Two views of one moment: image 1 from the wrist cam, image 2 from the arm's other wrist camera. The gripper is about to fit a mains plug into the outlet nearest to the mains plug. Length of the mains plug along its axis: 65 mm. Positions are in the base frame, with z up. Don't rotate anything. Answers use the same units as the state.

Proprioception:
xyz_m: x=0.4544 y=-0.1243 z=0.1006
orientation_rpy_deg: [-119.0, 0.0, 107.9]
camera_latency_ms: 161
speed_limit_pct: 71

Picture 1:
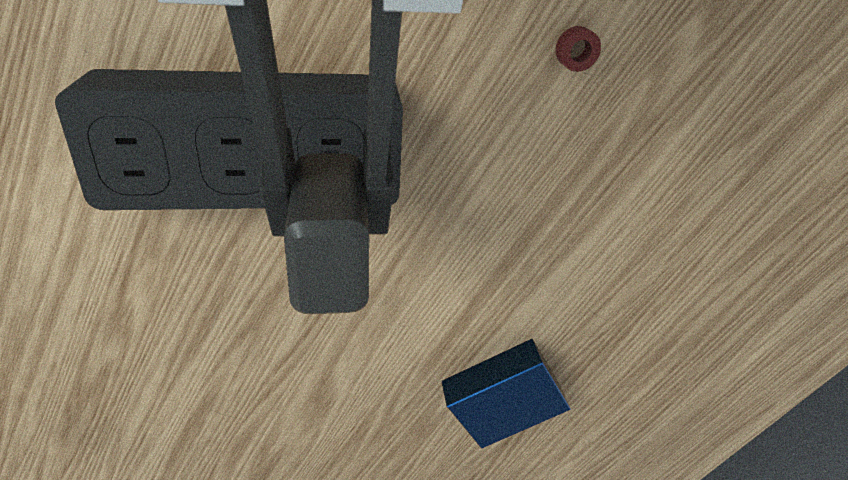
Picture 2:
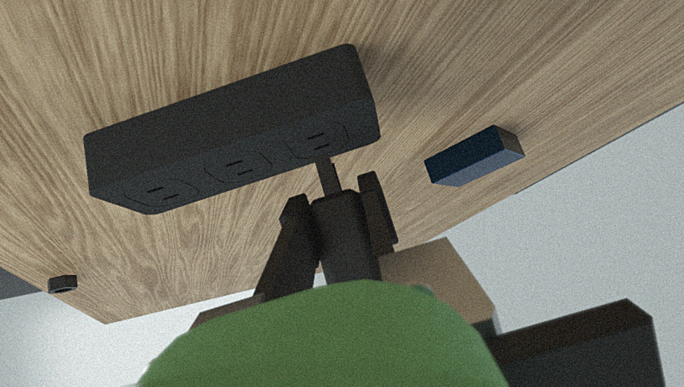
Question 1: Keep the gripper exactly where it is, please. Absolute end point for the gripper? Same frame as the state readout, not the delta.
x=0.4544 y=-0.1243 z=0.1006
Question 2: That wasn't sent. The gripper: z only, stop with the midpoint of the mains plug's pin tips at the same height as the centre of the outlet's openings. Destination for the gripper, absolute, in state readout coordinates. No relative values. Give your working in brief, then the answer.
Now at x=0.4544 y=-0.1243 z=0.1006
Move by x=0.0000 y=0.0000 z=-0.0086
x: 0.4544 + 0.0000 = 0.4544
y: -0.1243 + 0.0000 = -0.1243
z: 0.1006 - 0.0086 = 0.0920
Answer: x=0.4544 y=-0.1243 z=0.0920
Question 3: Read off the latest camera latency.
161 ms
